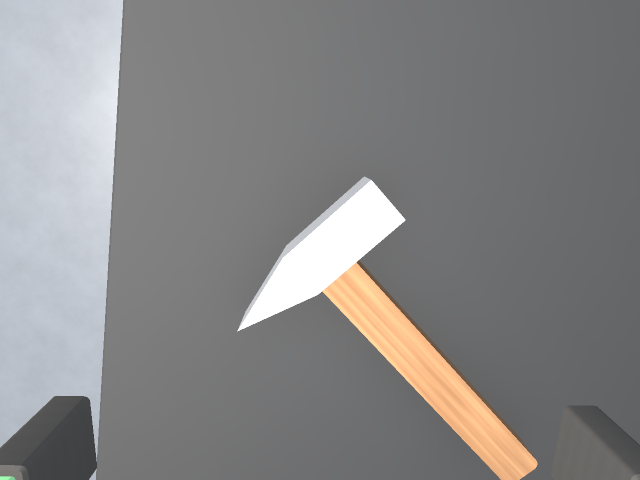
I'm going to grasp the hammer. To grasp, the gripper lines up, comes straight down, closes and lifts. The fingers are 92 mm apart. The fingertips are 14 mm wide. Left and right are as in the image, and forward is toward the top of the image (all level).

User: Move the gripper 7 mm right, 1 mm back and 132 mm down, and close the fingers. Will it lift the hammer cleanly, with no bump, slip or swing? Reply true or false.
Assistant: true

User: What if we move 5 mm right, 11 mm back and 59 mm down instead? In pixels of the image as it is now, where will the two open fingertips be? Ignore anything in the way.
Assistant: (205, 340) and (464, 346)
